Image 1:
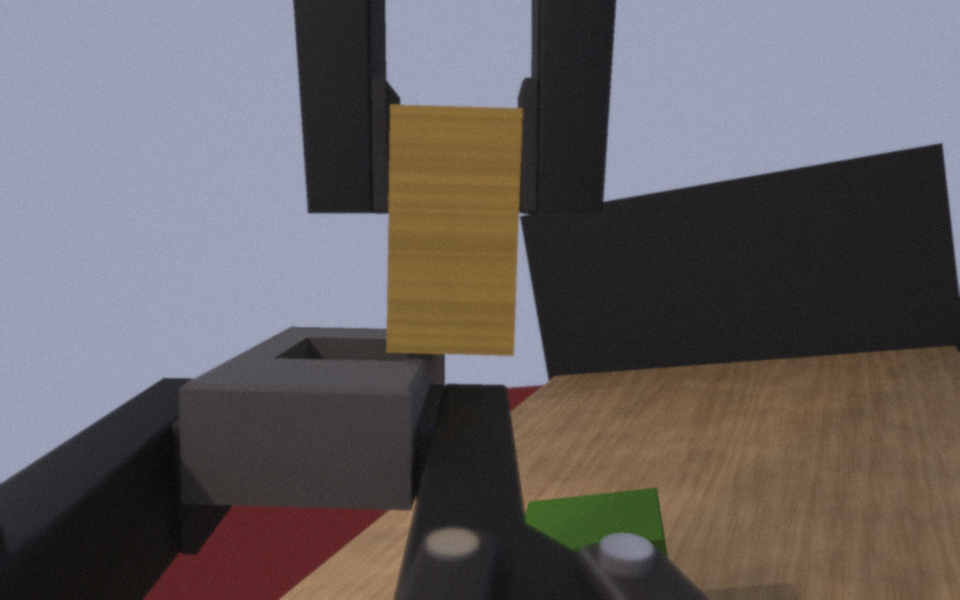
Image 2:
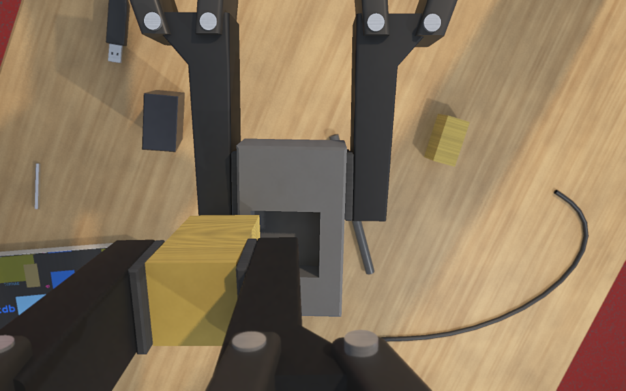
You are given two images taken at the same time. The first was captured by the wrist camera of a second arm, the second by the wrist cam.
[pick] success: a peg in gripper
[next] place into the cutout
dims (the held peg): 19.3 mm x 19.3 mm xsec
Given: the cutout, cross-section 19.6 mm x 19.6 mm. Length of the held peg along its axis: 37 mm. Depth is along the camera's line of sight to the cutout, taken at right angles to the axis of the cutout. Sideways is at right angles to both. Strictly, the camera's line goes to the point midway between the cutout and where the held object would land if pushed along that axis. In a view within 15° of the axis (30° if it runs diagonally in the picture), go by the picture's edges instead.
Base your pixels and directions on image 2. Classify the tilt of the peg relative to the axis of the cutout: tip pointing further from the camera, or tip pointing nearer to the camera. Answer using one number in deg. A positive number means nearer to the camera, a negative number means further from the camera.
0
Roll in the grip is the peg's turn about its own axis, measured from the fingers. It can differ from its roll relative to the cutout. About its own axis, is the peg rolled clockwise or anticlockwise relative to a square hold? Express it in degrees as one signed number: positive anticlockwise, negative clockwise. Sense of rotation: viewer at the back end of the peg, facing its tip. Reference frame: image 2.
0
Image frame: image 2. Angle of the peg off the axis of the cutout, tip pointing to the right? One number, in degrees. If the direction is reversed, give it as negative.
1
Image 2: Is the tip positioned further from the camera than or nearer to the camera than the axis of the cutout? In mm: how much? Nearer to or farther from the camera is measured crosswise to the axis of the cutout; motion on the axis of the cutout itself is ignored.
6.6 mm further
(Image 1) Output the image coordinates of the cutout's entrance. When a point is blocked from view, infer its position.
[350, 348]
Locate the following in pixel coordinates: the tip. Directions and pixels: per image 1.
[452, 343]
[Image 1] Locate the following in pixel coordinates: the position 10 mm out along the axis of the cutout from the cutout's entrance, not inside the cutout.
[350, 287]
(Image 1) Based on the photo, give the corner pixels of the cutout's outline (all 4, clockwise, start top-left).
[273, 358], [306, 337], [418, 339], [402, 361]
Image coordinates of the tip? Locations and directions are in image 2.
[226, 248]
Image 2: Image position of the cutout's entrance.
[285, 244]
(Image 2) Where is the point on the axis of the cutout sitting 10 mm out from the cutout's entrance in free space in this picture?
[282, 256]
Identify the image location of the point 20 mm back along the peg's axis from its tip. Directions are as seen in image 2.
[210, 275]
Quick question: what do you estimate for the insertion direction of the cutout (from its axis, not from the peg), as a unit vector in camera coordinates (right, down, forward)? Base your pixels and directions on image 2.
[0.02, -0.23, 0.97]
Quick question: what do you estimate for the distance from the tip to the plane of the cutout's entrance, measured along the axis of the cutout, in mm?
1.0
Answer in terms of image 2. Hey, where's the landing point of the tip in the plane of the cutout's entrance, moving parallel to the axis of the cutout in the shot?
[227, 247]
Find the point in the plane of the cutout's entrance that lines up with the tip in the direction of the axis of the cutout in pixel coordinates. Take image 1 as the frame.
[452, 349]
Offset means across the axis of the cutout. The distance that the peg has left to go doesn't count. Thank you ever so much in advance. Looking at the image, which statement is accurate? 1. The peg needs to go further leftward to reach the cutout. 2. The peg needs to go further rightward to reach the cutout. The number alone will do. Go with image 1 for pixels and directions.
1
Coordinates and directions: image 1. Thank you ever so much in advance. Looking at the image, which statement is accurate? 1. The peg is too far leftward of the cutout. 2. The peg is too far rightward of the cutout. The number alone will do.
2
